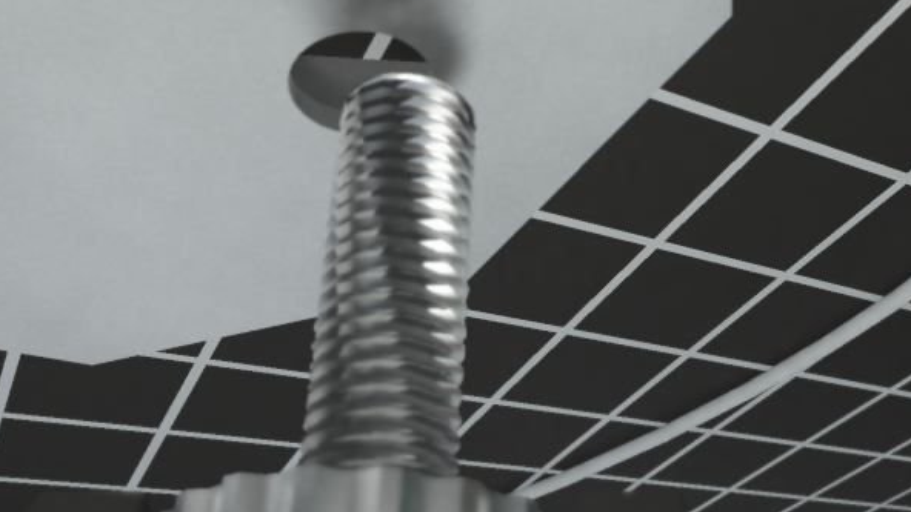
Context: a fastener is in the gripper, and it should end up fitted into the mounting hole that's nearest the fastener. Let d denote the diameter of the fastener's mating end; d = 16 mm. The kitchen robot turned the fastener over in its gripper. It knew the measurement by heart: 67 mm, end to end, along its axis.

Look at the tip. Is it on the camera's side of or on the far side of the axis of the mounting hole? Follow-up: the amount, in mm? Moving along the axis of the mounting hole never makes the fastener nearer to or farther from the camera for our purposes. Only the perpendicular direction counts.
1.2 mm to the far side
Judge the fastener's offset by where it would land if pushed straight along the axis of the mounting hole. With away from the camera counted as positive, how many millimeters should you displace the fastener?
-1.2 mm
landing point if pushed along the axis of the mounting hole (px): (407, 91)
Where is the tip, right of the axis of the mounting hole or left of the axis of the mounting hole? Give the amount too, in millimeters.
5.3 mm right
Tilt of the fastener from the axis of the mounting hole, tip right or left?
right
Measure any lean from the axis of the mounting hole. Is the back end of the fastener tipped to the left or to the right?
left
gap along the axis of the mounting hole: 3.9 mm
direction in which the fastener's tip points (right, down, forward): [0.00, -0.88, 0.47]
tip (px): (409, 116)
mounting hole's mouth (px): (361, 85)
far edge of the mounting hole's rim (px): (367, 134)
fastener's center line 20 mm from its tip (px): (397, 257)
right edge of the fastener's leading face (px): (471, 119)
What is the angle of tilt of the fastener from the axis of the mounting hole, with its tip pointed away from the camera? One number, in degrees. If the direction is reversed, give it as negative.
-1.3
